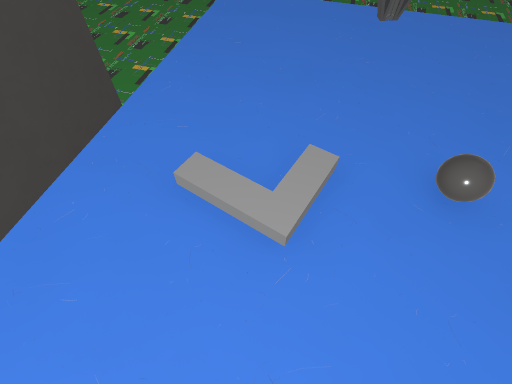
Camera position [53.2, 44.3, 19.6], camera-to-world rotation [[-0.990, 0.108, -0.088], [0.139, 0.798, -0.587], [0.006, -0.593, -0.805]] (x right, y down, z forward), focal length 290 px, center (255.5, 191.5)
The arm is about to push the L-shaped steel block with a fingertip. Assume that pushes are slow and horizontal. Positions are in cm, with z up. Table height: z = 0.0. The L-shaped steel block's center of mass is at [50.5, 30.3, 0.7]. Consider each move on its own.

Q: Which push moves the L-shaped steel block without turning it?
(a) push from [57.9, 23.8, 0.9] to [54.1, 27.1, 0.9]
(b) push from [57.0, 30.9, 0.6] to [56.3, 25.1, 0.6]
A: (a)

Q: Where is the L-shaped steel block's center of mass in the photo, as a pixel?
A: [263, 189]

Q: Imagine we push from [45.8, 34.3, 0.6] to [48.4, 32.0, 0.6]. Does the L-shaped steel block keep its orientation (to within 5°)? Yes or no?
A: Yes

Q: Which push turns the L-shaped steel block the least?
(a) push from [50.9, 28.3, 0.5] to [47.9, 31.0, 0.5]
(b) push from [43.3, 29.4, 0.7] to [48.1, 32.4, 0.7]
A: (b)

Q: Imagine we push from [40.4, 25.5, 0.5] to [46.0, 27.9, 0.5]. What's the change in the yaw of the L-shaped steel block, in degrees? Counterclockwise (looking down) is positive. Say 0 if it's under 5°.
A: 0

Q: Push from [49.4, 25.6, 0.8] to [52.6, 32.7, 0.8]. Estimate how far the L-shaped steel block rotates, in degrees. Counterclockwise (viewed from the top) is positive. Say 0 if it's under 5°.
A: 26

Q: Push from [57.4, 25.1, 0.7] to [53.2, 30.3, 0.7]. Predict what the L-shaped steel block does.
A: It slides, and turns counterclockwise by about 15° (seen from above).

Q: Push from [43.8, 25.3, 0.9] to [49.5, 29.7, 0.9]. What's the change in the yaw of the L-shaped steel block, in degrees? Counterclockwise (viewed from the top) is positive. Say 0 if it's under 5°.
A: 0

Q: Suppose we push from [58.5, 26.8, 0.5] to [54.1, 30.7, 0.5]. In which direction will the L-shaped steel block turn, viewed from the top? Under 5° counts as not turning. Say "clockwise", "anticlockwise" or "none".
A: anticlockwise
